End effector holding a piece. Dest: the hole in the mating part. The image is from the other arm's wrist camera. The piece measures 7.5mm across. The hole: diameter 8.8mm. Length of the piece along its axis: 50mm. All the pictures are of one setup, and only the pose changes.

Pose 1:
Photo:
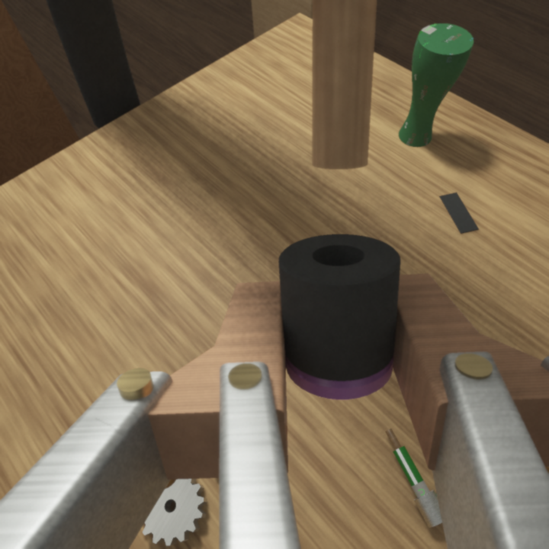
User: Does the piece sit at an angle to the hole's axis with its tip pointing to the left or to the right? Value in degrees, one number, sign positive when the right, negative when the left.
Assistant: -1.5

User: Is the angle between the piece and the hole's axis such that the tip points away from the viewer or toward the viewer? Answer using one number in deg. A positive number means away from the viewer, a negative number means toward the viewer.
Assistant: -2.1

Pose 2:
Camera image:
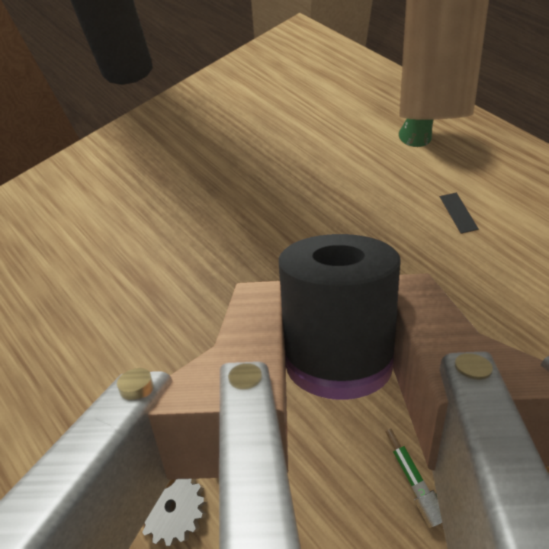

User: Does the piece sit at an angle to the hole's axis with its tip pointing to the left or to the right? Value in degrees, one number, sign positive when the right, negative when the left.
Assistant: 0.0

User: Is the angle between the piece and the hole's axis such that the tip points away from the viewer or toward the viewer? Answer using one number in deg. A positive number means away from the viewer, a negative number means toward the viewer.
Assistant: 0.0

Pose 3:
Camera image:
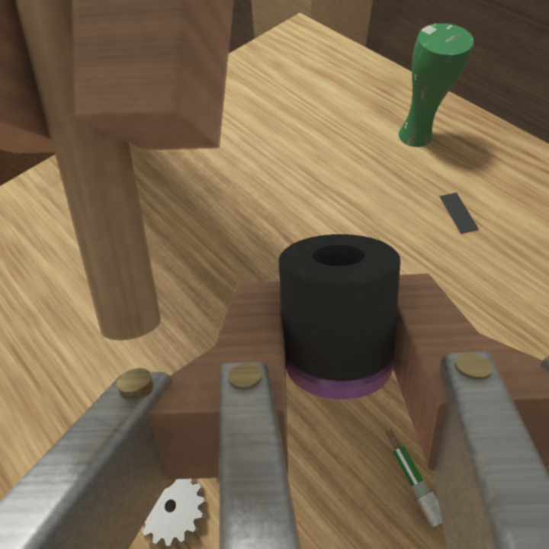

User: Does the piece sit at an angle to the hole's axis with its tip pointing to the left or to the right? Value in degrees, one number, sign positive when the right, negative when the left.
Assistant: -1.5

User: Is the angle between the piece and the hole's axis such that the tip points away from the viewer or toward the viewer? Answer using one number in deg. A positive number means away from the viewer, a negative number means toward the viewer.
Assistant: -1.2

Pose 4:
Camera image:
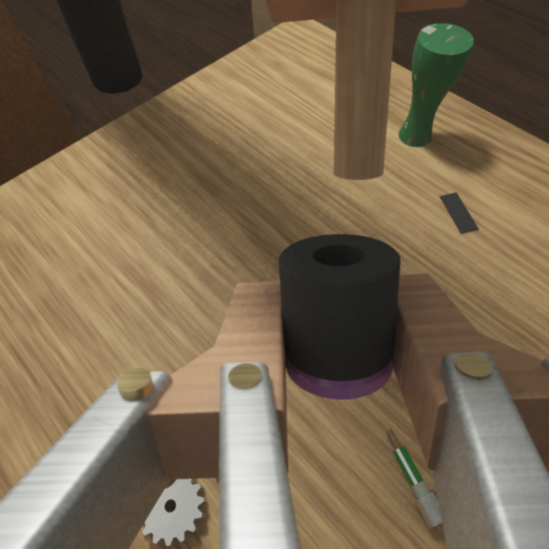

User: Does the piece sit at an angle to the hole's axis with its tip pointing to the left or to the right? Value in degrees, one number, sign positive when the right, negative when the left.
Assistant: -1.2

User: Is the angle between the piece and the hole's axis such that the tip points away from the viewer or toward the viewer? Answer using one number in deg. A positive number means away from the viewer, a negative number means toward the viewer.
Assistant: 2.3

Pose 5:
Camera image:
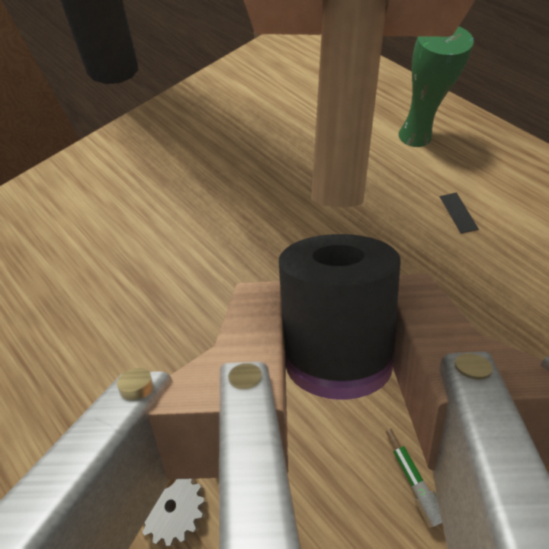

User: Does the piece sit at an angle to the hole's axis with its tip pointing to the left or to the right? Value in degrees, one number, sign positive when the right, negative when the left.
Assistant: -4.9

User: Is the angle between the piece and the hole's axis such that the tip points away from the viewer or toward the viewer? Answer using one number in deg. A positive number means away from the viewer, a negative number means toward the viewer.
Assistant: -1.2
